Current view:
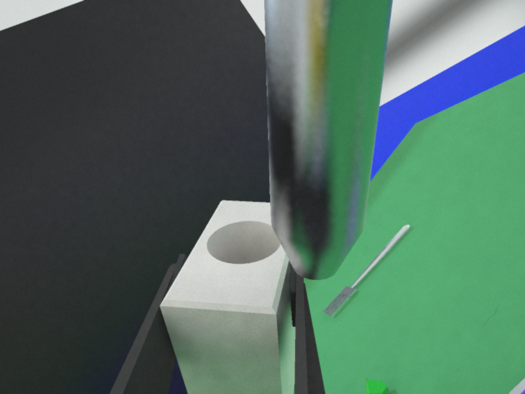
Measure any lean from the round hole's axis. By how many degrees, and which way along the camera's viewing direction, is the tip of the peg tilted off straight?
2° toward the camera
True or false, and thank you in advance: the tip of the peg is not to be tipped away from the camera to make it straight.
False
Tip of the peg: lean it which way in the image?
Right
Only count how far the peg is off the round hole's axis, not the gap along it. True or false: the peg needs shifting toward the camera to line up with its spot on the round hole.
False
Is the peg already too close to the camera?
Yes
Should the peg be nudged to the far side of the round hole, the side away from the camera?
Yes
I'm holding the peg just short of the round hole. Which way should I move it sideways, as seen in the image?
Left.
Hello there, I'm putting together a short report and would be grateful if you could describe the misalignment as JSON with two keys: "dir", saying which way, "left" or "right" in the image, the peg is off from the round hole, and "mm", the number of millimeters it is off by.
{"dir": "right", "mm": 22.2}
